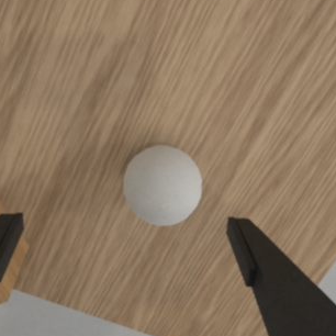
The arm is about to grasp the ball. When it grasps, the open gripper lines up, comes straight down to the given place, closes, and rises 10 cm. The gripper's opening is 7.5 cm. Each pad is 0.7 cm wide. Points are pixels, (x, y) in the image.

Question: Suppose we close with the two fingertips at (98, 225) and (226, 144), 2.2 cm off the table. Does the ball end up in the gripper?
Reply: Yes.
